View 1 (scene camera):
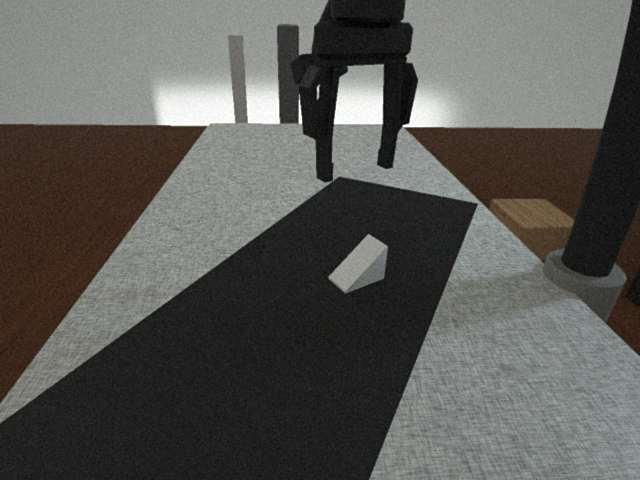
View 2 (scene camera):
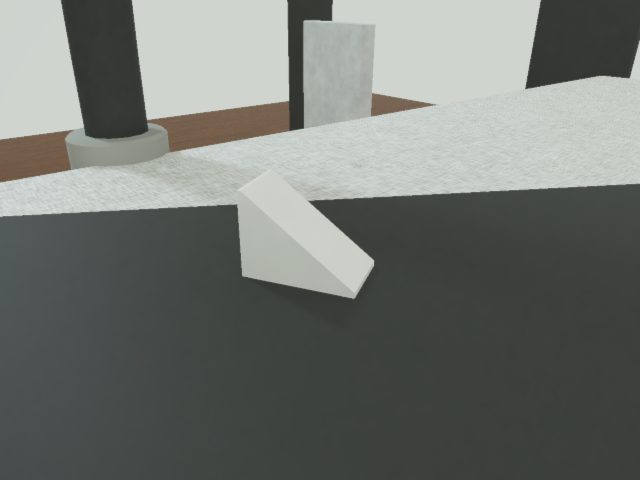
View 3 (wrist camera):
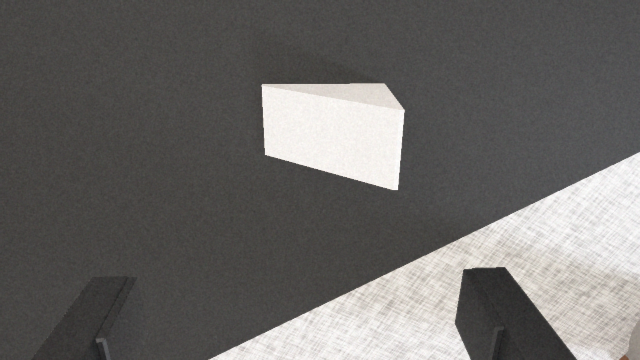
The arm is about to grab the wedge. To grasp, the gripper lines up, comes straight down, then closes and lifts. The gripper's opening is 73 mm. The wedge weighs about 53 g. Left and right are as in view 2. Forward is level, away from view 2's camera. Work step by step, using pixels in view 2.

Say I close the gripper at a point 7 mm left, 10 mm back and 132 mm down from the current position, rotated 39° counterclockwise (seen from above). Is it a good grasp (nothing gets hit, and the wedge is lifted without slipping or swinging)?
Open fingertips: (243, 273) and (382, 252)
Their height above the table: 13 mm
Way in: clear.
The fingers overlap it by 20 mm from their tips.
They meet a corner or a slope.
That's too steep for friction to hold.
Answer: No
